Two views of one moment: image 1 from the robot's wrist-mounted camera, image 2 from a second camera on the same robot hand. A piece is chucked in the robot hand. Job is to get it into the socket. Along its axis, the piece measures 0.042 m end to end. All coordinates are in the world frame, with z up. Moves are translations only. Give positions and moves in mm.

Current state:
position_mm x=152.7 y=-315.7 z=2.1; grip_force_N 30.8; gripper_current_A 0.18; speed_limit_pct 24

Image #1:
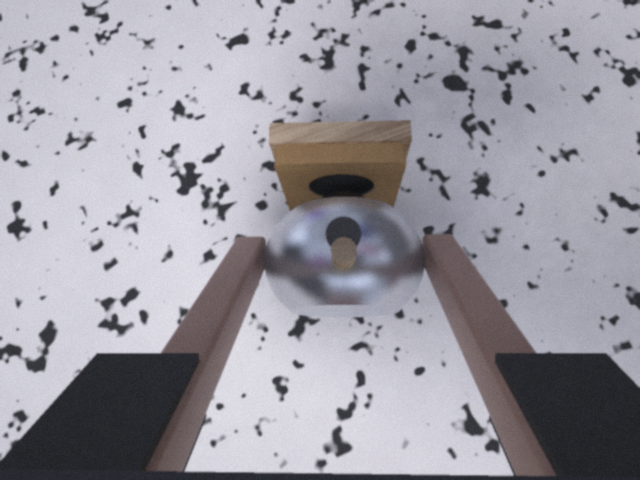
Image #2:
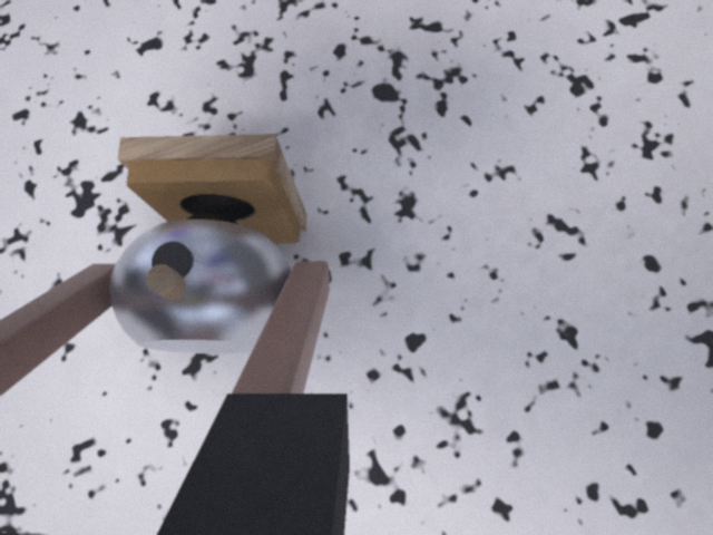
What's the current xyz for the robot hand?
x=152.7 y=-315.7 z=2.1
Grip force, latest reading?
30.8 N
